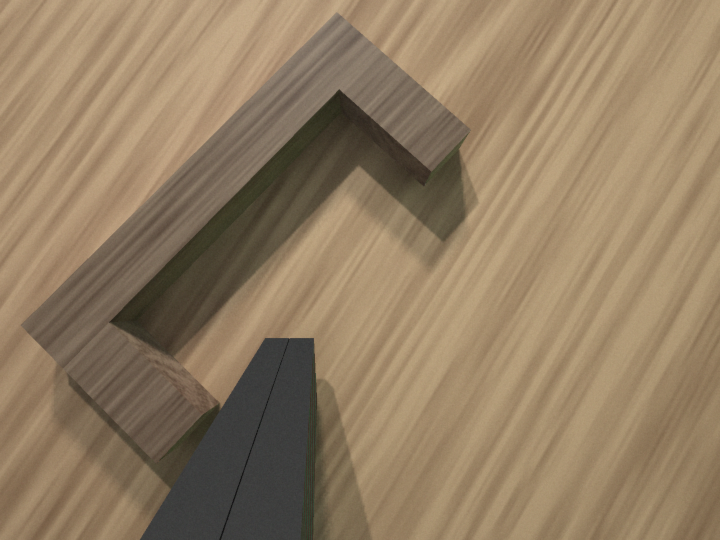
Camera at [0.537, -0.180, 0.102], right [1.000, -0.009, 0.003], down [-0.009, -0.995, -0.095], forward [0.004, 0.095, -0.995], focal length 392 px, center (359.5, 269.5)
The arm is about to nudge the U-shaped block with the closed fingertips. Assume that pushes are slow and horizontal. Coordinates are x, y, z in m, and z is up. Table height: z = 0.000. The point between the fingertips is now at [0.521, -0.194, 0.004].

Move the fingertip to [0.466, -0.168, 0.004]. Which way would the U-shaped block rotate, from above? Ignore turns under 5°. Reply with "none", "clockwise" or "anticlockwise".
clockwise

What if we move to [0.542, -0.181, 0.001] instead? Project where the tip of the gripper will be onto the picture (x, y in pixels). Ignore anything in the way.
[377, 313]

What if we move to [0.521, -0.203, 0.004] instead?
[291, 404]

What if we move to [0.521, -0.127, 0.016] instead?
[283, 76]
